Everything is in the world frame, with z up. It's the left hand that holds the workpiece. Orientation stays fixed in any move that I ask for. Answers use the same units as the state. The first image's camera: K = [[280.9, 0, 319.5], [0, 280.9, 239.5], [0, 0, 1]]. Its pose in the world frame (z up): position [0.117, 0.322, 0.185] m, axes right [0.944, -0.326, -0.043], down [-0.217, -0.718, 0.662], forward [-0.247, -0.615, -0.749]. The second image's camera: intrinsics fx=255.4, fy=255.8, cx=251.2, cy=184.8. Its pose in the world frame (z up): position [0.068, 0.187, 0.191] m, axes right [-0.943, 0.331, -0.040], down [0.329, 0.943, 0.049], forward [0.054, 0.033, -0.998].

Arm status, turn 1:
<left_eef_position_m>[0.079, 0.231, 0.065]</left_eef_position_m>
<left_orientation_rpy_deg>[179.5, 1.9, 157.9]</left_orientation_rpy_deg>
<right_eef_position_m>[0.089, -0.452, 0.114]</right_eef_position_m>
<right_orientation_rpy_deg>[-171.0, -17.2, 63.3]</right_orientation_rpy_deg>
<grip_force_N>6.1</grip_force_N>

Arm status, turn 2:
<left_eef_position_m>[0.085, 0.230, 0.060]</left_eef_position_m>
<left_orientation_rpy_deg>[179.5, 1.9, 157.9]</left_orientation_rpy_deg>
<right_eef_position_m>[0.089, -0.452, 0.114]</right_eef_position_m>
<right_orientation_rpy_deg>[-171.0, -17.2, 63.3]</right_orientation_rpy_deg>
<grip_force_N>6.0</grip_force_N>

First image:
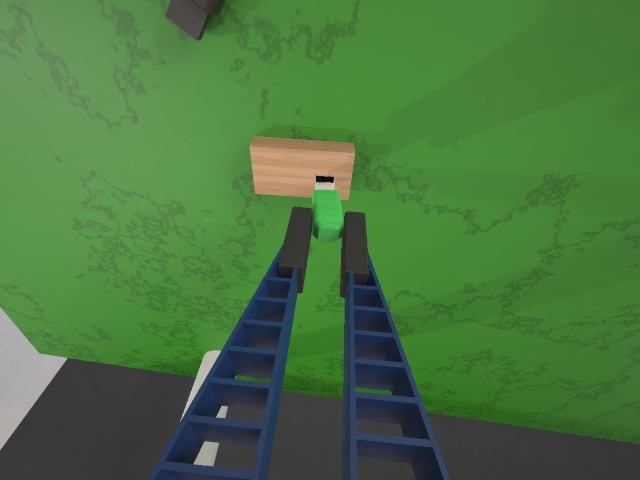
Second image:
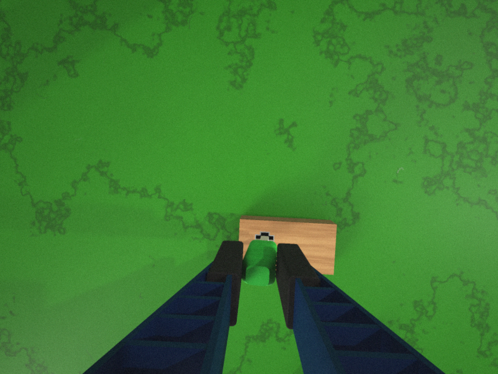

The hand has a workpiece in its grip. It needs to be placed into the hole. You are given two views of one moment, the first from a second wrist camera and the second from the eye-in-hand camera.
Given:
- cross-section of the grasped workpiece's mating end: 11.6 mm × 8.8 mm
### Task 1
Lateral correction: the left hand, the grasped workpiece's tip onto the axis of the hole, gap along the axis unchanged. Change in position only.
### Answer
[0.000, 0.000, 0.000]
